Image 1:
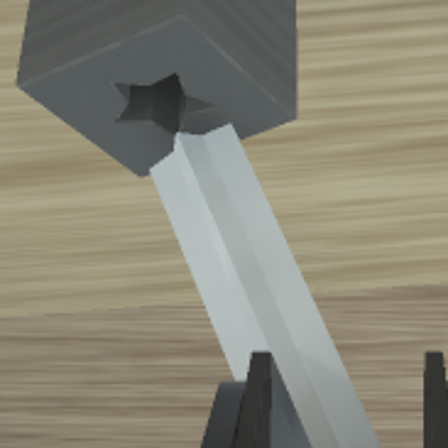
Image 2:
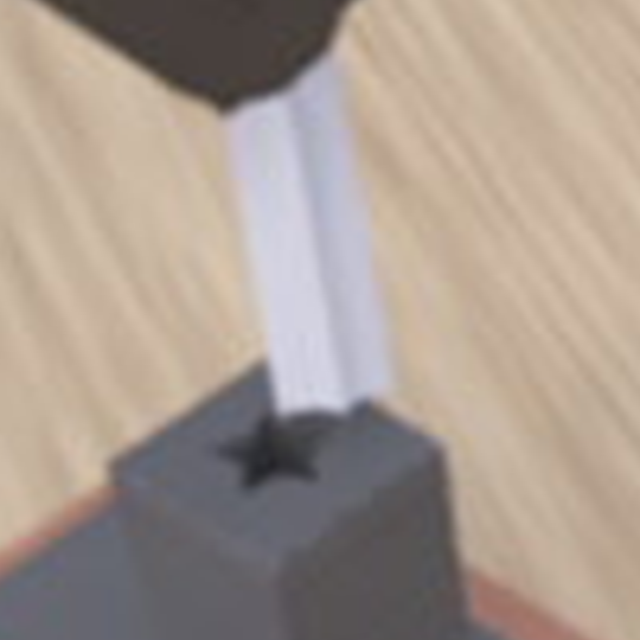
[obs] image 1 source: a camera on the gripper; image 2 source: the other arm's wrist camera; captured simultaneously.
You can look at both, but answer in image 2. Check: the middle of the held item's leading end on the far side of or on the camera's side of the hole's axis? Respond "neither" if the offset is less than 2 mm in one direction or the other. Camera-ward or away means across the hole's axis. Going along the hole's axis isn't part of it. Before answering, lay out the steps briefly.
Image 2: tip at (333, 395), hole at (275, 450)
Image 1: tip at (196, 152), hole at (159, 105)
Let g be the gap along the axis, d the offset away from image 2's camera, and s the offset to the right in image 2
s ≈ 6.4 mm
In image 2 it looks 4.3 mm out along the axis: 0.76 g + 0.65 d - 0.01 s = 4.3
In image 1 it looks 4.7 mm across the axis (right is positive): 1.0 d + 0.06 s = 4.7
Solving: g = 2.1 mm, d = 4.3 mm
Final answer: Far side
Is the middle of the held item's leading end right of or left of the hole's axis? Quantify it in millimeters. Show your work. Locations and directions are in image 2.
Tip at (333, 395), hole at (275, 450)
Gap along the axis ≈ 2.1 mm
Pushed straight in, it lands at (336, 411)
Its miss has a component of 66.9 px right
Scale that way ≈ 10.44 px/mm
Offset = 66.9 / 10.44 = 6.4 mm
Final answer: Right, 6.4 mm
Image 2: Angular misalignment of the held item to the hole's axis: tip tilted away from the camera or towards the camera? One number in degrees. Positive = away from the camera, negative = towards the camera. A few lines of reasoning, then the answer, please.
If it were straight, the held item would be seen about 50° from end-on
It's seen about 72° from end-on
Its tail end leans 72 - 50 = 22° away from the camera, so its tip points towards the camera
Final answer: -22
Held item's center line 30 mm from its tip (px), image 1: (291, 369)
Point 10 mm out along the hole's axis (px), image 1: (154, 177)
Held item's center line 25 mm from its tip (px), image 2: (285, 142)
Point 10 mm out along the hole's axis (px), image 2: (259, 370)
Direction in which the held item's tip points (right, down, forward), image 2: [0.09, 0.90, 0.42]
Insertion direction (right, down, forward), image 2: [-0.02, 0.69, 0.72]
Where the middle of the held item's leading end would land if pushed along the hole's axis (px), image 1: (196, 138)
